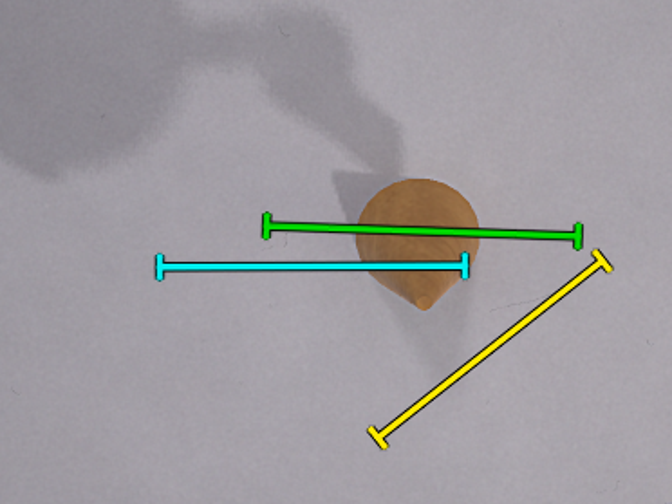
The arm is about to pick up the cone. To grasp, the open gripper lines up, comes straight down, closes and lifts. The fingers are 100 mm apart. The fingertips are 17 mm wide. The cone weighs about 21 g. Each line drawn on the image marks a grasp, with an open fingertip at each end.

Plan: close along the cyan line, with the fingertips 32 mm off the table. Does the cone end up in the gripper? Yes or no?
Yes
